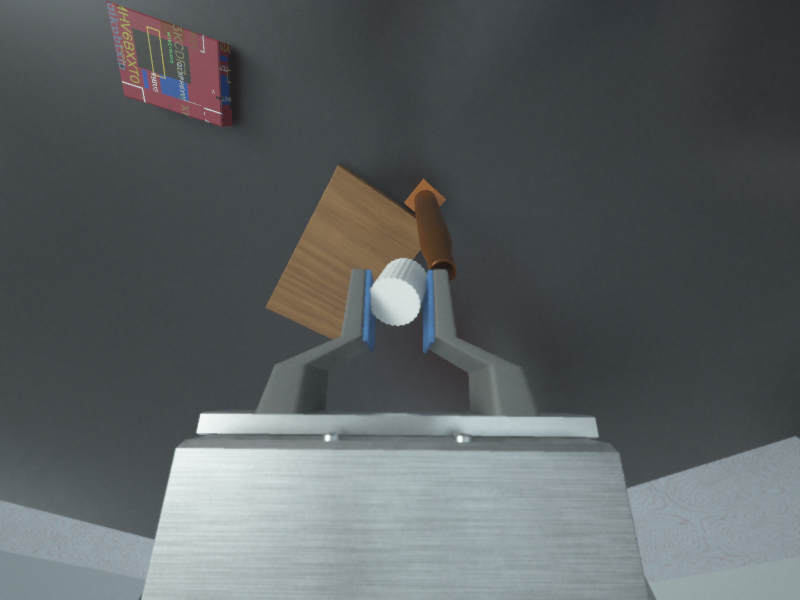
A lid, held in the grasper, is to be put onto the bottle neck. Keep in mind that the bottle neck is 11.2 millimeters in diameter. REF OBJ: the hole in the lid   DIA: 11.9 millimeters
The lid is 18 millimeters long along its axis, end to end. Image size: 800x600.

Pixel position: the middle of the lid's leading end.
(404, 279)
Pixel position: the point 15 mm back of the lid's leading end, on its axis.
(395, 297)
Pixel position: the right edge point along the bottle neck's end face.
(457, 270)
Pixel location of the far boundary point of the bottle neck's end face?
(444, 284)
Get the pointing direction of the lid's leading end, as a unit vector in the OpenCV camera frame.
[0.21, -0.45, 0.87]
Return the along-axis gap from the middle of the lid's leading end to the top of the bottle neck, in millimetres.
9 mm
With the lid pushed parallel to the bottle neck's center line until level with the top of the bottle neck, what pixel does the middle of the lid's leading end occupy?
(404, 268)
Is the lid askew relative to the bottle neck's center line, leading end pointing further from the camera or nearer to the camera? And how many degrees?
Further, 9°
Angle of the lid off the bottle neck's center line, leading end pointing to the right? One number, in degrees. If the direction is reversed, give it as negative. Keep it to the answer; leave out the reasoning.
+10
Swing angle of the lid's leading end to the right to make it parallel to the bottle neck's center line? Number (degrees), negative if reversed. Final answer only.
-10
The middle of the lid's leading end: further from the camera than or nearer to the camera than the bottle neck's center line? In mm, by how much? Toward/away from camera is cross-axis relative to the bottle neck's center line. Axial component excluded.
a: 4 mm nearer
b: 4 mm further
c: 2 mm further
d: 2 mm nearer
a
